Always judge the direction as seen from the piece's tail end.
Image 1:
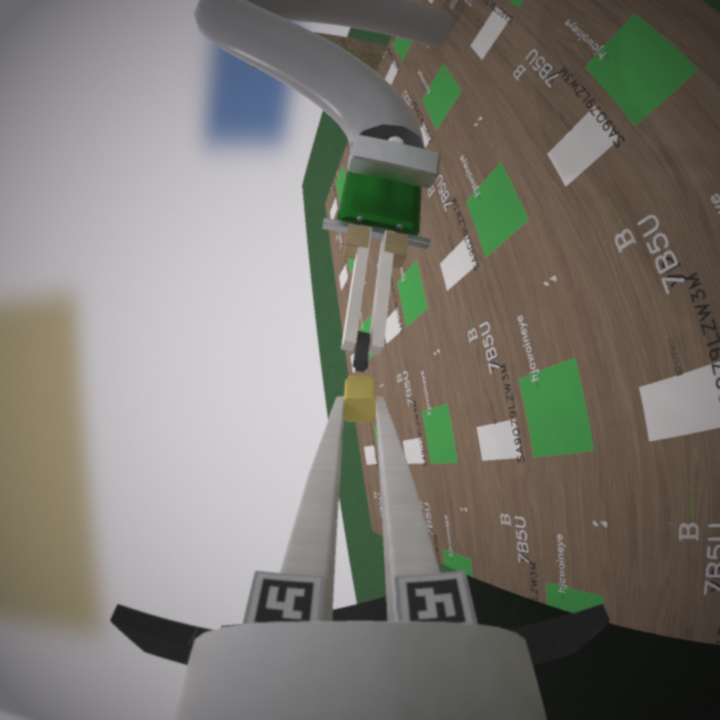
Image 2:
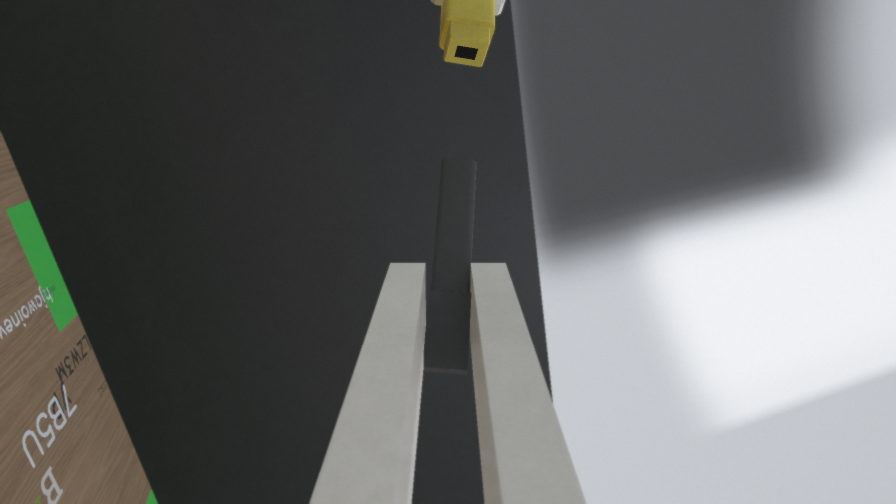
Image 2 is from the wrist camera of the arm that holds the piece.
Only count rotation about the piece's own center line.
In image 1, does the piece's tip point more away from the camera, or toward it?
toward
